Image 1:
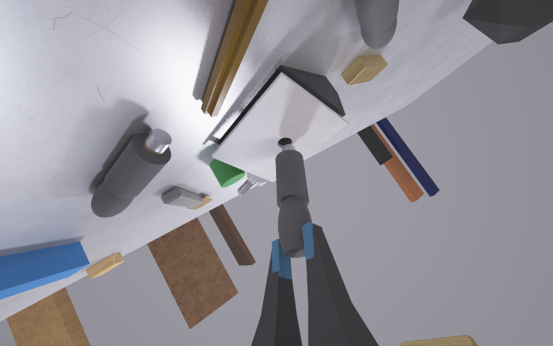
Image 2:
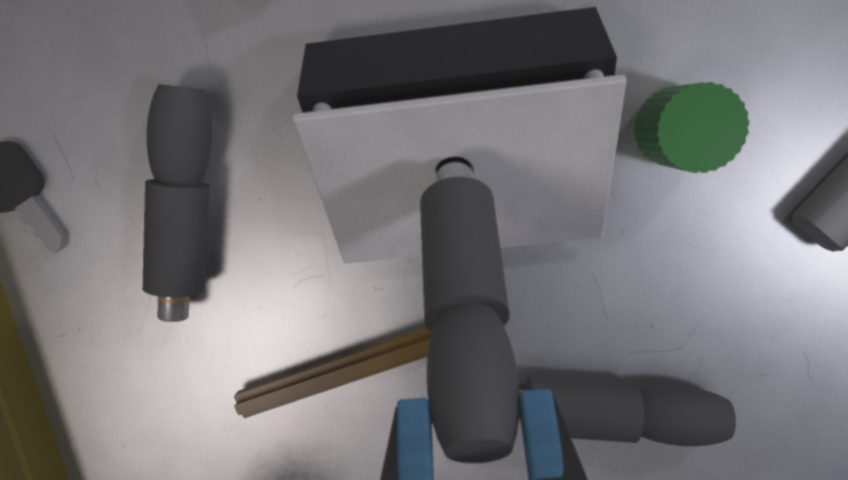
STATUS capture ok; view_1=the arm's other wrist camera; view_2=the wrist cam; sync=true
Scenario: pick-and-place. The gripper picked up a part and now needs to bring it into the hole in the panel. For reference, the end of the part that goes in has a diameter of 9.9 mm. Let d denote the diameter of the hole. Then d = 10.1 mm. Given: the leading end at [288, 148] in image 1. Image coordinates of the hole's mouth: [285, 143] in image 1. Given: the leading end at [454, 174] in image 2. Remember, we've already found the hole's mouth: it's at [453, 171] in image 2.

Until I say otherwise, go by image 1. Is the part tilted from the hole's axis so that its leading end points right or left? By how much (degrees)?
Right, 1°
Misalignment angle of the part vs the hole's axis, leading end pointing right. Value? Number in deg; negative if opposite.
1
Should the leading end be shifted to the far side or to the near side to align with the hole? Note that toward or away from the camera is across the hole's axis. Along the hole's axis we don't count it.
Near side
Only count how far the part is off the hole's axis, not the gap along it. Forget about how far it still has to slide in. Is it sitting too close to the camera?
No
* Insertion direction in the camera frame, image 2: [-0.03, -0.76, 0.65]
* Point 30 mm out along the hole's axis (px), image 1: [288, 176]
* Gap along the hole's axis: 4.2 mm
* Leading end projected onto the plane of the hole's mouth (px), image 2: [453, 164]
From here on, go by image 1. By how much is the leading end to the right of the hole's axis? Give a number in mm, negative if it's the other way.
1.8
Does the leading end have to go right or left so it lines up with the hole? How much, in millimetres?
Left, 1.8 mm
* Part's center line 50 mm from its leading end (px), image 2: [468, 338]
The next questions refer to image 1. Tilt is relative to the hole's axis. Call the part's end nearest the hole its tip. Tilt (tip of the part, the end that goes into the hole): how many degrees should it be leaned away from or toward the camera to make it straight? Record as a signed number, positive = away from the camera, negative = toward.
-2°
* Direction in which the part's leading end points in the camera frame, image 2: [-0.03, -0.78, 0.62]
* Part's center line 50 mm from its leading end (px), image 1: [293, 210]
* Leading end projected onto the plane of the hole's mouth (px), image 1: [287, 144]
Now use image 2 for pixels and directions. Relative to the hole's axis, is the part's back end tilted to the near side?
No
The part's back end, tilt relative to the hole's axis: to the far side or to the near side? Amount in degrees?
Far side, 2°
